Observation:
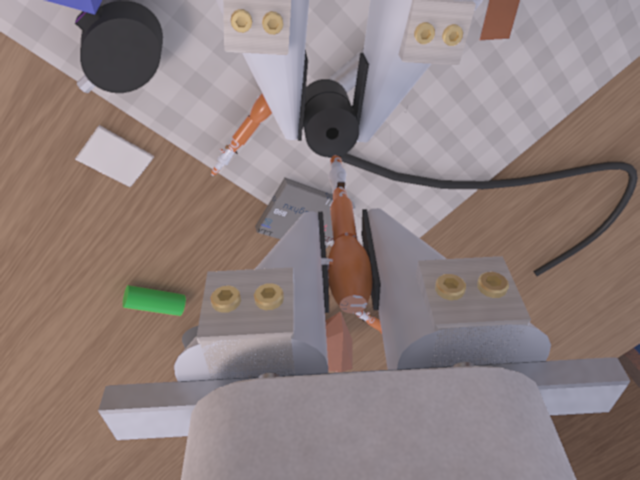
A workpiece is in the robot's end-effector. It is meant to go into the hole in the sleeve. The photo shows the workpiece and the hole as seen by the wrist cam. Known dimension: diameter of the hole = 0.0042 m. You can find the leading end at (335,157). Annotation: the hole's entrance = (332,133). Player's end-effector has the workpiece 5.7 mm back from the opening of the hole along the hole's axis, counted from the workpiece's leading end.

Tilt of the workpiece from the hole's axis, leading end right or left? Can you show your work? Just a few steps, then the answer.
Leading end at (335,157)
50 mm back along its center line: (349,270)
If it were straight, that would be at (363,263)
The difference has a component of 15.6 px left
At about 4.15 px/mm, that's 15.6 / 4.15 = 3.8 mm
Its rear end leans asin(3.8 / 50) = 4° that way, so its leading end points right
Final answer: right
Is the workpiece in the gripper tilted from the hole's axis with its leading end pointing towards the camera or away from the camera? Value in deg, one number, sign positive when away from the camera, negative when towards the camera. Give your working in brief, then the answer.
If it were straight, the workpiece would be seen about 32° from end-on
It's seen about 33° from end-on
Its rear end leans 33 - 32 = 1° away from the camera, so its leading end points towards the camera
Final answer: -1
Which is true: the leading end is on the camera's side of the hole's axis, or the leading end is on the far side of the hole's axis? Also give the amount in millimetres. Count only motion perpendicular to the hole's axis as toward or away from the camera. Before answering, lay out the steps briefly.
Leading end at (335,157), hole at (332,133)
Gap along the axis ≈ 5.7 mm
Pushed straight in, it lands at (332,148)
Its miss has a component of 13.9 px away from the camera
Scale that way ≈ 2.75 px/mm
Offset = 13.9 / 2.75 = 5.1 mm
Final answer: 5.1 mm to the far side
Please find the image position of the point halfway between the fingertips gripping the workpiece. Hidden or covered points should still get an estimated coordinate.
(342,222)
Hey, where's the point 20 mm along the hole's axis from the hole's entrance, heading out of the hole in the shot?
(341,166)
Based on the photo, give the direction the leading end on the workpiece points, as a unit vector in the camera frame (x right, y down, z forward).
[-0.05, -0.67, 0.74]
